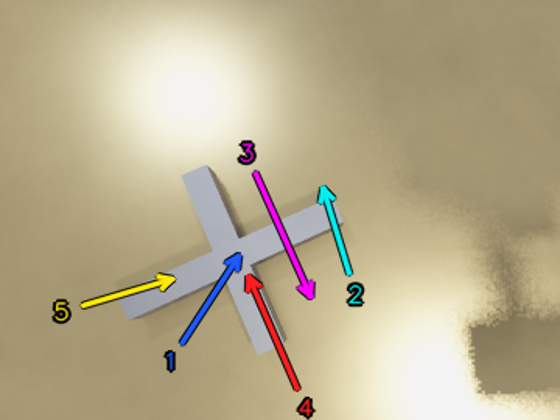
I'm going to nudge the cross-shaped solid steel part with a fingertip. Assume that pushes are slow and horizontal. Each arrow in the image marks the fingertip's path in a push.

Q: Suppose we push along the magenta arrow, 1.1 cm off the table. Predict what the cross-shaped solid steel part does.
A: It slides, and turns clockwise by about 40° (seen from above).

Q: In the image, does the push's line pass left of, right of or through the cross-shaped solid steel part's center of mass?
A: Right of it
